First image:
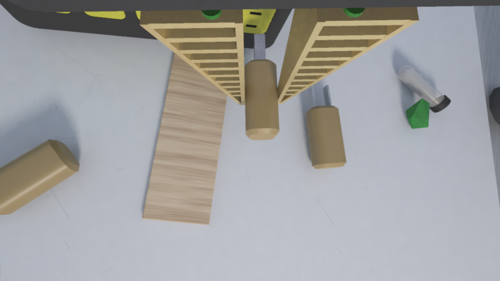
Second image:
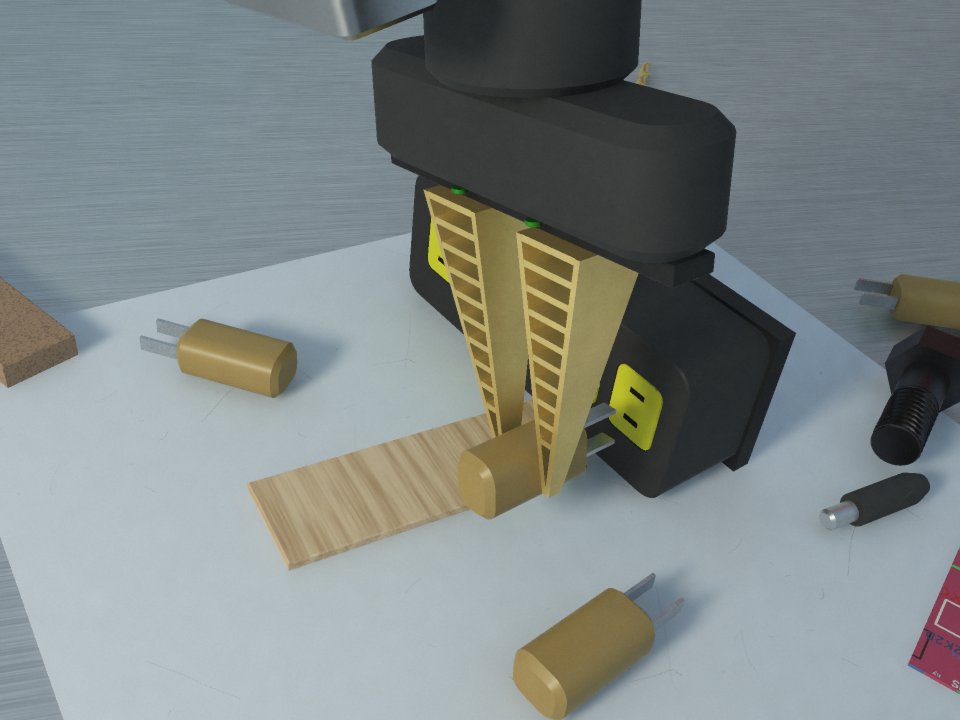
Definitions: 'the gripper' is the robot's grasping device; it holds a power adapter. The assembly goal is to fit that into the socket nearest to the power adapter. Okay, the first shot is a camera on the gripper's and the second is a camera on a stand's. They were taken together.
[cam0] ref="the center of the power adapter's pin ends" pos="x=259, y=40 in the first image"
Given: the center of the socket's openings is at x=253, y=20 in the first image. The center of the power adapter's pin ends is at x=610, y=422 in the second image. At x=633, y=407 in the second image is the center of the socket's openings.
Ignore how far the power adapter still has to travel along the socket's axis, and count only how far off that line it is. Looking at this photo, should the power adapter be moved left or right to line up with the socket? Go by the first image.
It should be moved left.

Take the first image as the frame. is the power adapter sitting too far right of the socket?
yes
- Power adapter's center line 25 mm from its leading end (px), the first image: x=260, y=77
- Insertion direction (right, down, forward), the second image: [0.79, -0.31, 0.52]
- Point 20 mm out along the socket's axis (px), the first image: x=254, y=48
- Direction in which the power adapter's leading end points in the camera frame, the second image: [0.79, -0.31, 0.52]
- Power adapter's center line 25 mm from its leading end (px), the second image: x=557, y=447
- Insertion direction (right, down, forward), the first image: [-0.02, -0.98, 0.19]

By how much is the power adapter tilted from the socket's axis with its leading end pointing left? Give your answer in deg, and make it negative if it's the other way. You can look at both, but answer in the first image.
0

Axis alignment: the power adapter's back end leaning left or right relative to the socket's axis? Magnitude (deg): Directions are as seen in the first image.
0 degrees
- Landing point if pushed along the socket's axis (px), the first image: x=258, y=18
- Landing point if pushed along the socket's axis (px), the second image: x=639, y=408
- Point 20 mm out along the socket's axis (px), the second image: x=593, y=426

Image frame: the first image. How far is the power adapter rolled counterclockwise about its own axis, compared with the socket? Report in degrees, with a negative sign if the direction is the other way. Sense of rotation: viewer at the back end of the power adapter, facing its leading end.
12

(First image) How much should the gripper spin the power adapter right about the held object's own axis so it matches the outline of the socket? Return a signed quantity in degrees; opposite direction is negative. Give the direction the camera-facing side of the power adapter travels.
12
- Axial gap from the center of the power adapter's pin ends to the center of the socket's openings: 14.9 mm
